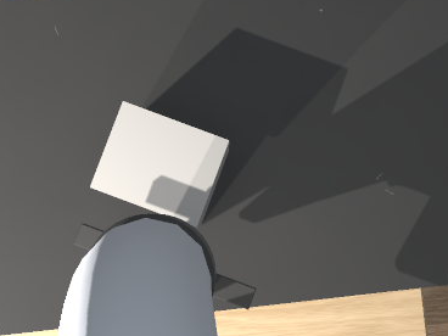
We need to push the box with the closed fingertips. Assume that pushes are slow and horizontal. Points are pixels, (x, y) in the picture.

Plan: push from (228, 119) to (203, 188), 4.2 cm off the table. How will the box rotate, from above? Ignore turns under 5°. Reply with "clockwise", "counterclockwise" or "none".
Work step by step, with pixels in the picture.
In the picture, it goes mostly down.
The center of mass is at (164, 167).
The push's line passes right of the center of mass.
Pushing down, right of the center of mass, turns it clockwise.
Answer: clockwise
